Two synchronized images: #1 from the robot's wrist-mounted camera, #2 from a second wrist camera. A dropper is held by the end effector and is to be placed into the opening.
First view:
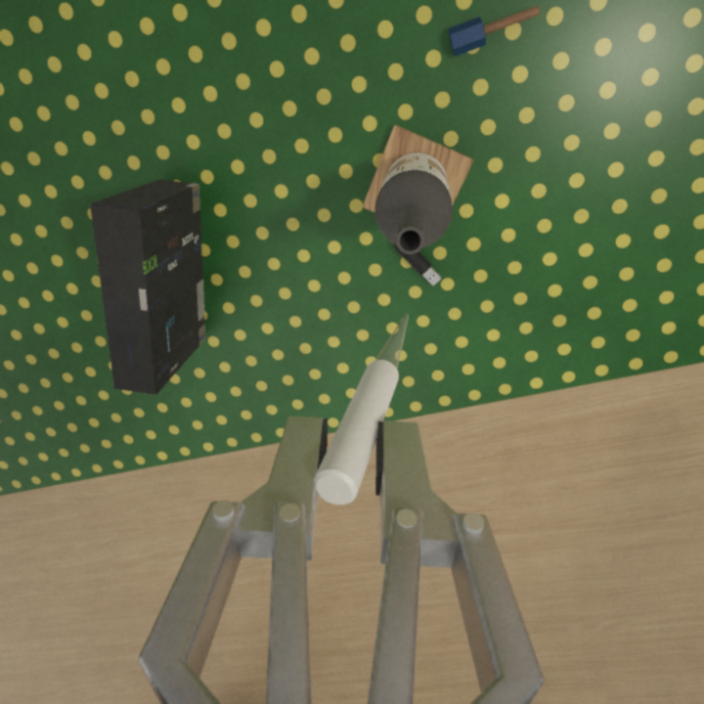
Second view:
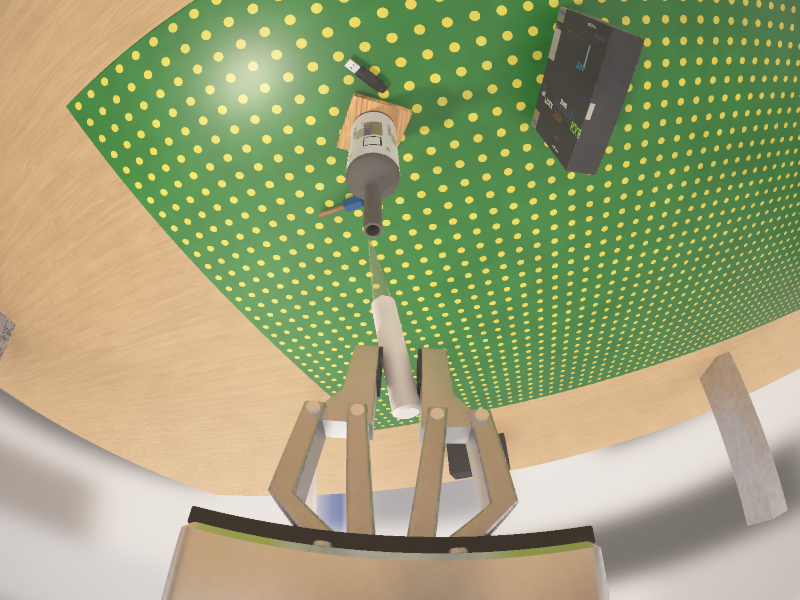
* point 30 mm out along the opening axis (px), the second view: (373, 263)
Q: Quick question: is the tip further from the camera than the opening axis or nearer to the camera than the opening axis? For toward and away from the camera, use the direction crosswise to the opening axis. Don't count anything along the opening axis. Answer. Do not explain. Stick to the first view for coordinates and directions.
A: further
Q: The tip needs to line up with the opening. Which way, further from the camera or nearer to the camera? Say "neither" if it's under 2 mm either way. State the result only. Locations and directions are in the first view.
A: nearer
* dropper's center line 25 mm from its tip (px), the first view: (394, 343)
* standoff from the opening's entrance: 34.3 mm
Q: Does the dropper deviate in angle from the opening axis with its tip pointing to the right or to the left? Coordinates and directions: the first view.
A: right
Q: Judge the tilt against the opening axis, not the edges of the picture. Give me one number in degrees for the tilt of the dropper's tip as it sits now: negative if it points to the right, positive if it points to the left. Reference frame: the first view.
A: -8°
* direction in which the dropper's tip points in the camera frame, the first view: [0.26, -0.47, 0.85]
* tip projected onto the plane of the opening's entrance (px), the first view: (409, 287)
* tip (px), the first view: (406, 315)
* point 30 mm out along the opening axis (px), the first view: (408, 260)
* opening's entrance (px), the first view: (410, 240)
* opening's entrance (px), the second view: (373, 230)
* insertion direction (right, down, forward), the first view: [0.12, -0.44, 0.89]
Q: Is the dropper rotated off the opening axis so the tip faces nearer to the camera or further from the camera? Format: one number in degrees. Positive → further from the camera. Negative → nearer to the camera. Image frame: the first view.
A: -3
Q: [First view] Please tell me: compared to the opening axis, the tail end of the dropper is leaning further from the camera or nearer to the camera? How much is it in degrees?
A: 3° further
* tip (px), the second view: (369, 240)
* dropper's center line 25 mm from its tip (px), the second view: (376, 271)
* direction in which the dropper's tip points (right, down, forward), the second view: [-0.19, -0.72, 0.66]
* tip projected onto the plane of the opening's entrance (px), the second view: (369, 203)
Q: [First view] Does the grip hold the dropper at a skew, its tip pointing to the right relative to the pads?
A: yes
